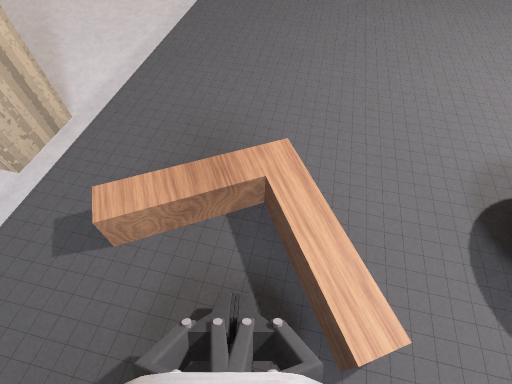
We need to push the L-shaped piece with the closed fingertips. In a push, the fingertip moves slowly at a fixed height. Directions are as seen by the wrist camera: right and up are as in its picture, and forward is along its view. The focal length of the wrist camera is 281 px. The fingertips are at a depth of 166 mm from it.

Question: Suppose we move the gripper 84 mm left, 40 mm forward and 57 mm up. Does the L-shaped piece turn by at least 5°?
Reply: Yes
